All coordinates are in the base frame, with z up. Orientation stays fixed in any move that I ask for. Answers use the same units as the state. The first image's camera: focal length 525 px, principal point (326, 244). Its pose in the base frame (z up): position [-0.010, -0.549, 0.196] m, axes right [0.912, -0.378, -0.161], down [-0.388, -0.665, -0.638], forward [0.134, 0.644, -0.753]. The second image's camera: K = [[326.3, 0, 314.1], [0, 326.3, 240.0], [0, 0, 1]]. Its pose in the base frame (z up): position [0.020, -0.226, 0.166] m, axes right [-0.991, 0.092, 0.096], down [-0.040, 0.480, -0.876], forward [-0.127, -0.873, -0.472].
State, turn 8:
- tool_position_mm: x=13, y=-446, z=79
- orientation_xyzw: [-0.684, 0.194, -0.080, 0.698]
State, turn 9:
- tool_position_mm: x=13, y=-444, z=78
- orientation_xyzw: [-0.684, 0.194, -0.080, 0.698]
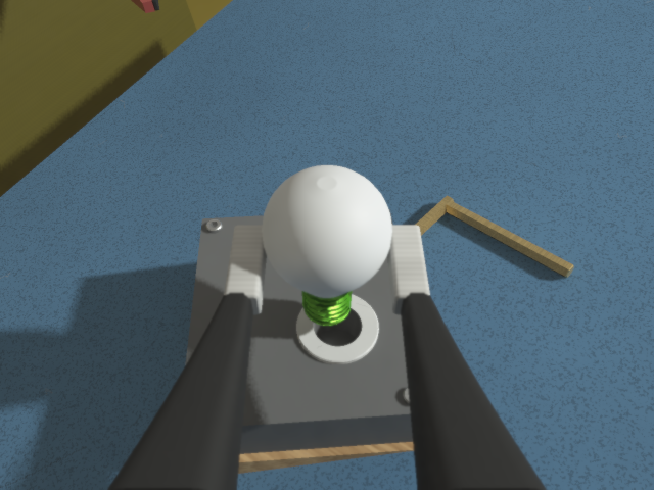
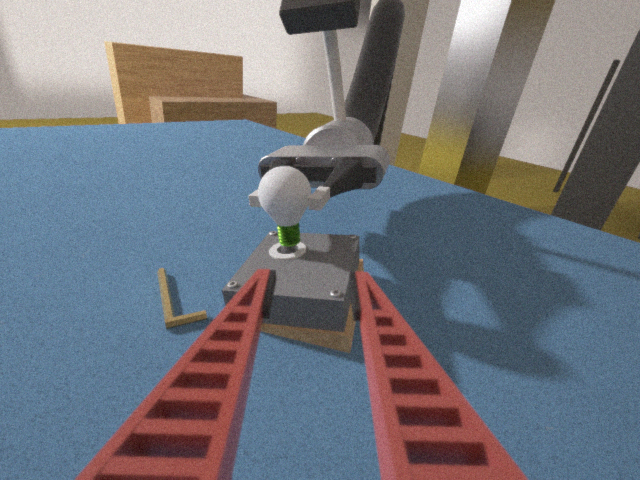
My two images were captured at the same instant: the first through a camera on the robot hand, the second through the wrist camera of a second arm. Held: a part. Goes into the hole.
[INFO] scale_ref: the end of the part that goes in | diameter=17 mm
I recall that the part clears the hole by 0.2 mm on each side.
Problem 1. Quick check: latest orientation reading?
[-0.684, 0.194, -0.080, 0.698]
